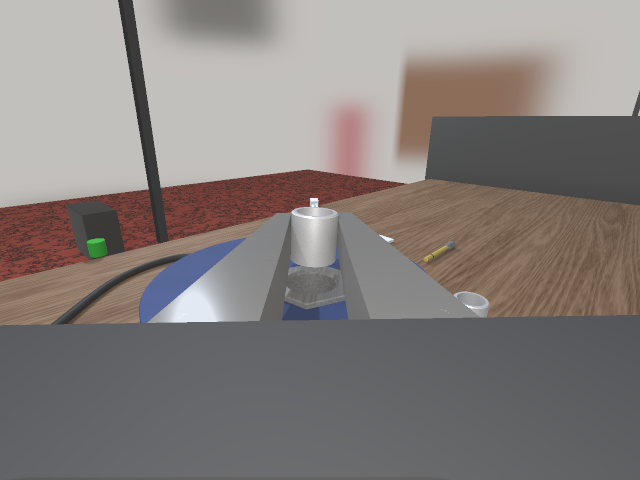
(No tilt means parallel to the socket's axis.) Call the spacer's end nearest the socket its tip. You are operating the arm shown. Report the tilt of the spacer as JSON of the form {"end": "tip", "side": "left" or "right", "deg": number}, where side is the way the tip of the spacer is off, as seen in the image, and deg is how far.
{"end": "tip", "side": "left", "deg": 2}
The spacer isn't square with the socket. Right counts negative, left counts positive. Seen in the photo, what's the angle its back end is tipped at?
-2°
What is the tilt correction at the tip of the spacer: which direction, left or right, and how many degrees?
Right, 2°
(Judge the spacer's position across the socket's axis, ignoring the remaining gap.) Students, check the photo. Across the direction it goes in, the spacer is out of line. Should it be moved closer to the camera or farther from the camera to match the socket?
Closer
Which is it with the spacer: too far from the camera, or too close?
Too far from the camera, 8.1 mm.
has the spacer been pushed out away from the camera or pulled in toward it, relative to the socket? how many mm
pushed out away from the camera, 8.1 mm
